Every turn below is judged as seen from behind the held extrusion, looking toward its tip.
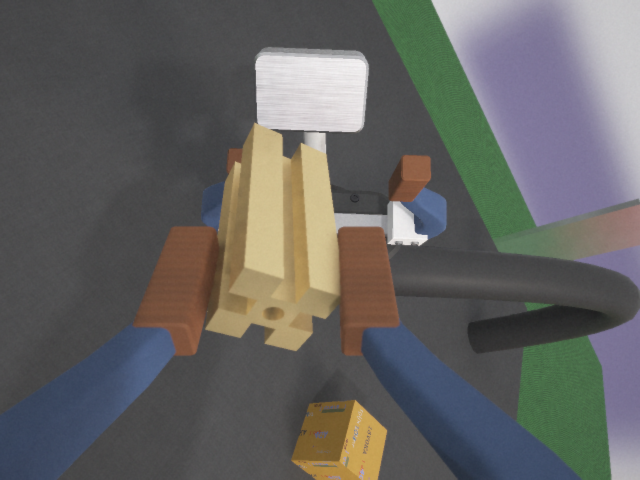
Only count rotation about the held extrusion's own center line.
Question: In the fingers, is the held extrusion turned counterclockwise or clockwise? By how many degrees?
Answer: clockwise, 29.0 degrees
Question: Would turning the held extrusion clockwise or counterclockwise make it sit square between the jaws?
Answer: counterclockwise
